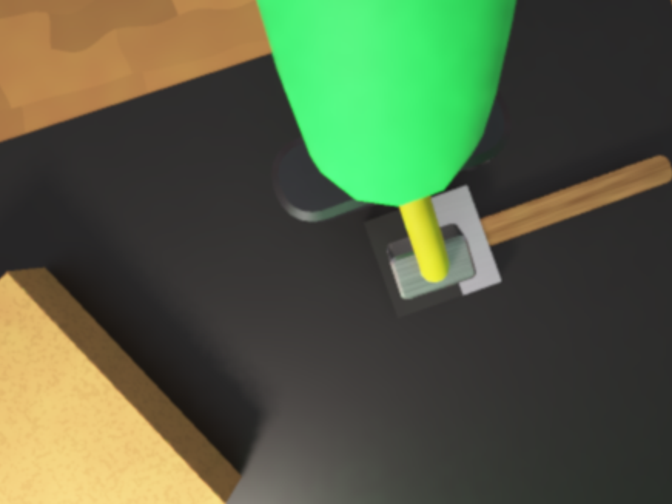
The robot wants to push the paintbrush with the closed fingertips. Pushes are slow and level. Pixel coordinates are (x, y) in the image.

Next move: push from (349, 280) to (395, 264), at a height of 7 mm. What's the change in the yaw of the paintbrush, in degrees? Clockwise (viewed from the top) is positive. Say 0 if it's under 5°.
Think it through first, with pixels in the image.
In the image, it goes mostly right.
The center of mass is at (483, 233).
The push's line passes through the center of mass.
Pushing right, through the center of mass, slides it with almost no turn.
Answer: 0
